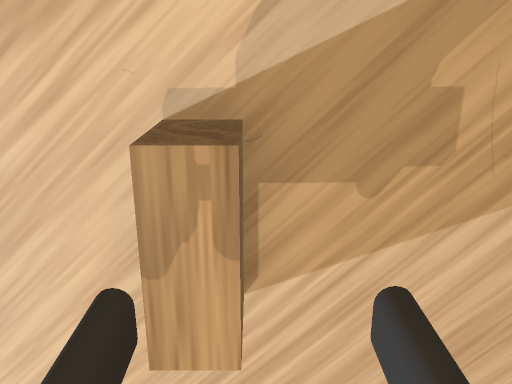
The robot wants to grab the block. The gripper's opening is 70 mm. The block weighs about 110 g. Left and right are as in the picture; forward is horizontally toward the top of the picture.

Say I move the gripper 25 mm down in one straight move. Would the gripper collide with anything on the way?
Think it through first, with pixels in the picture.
Path of the gripper's tip: (254, 317) to (253, 277)
Height above the table: 88 mm to 63 mm
Nothing is in the way.
Answer: No.
